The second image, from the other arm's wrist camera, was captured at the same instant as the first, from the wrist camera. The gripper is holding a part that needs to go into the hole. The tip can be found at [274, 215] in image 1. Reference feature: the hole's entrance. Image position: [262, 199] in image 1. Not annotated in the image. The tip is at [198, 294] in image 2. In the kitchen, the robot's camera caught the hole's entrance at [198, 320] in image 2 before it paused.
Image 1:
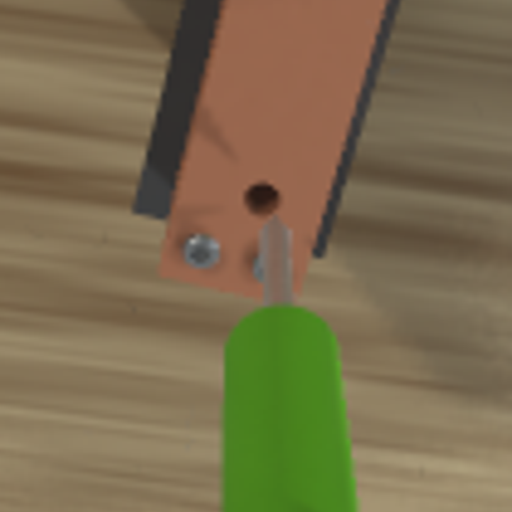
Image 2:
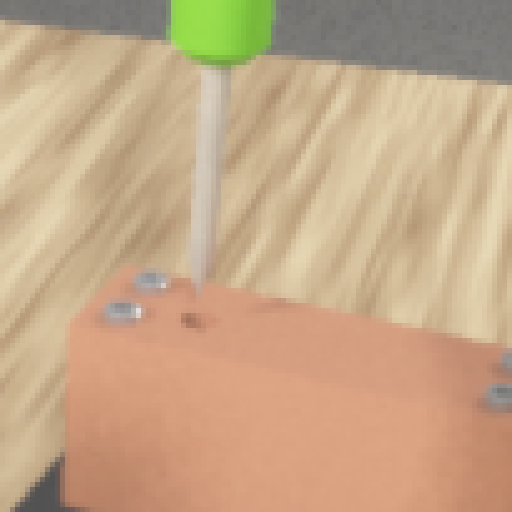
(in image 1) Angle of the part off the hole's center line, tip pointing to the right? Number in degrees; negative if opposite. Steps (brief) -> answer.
Tip at [274, 215]
50 mm back along its center line: [285, 430]
If it were straight, that would be at [261, 442]
The difference has a component of 22.7 px to the right
At about 10.14 px/mm, that's 22.7 / 10.14 = 2.2 mm
Its back end leans asin(2.2 / 50) = 3° that way, so its tip points to the left
Final answer: -3
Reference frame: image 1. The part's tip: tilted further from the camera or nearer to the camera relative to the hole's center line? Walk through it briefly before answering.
Tip at [274, 215]
50 mm back along its center line: [285, 430]
If it were straight, that would be at [261, 442]
The difference has a component of 13.3 px nearer to the camera
At about 8.61 px/mm, that's 13.3 / 8.61 = 1.5 mm
Its back end leans asin(1.5 / 50) = 2° that way, so its tip points further from the camera
Final answer: Further
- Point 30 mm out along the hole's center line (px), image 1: [253, 314]
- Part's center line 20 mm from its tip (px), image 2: [210, 154]
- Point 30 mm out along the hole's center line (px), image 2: [210, 106]
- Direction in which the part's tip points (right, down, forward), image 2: [-0.07, 0.93, 0.35]
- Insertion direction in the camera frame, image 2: [-0.05, 0.95, 0.30]
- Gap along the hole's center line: 4.6 mm
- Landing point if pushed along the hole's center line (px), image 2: [196, 326]
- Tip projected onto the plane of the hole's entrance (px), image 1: [275, 200]
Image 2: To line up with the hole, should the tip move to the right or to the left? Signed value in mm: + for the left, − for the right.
-0.2
